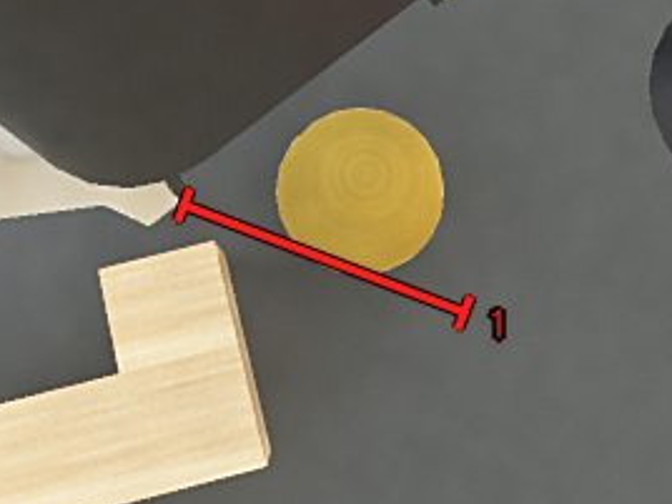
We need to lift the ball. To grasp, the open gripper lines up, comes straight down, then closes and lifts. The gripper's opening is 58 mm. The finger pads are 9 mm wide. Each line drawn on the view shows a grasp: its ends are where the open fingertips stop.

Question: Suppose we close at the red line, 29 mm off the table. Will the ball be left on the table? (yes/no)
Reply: yes
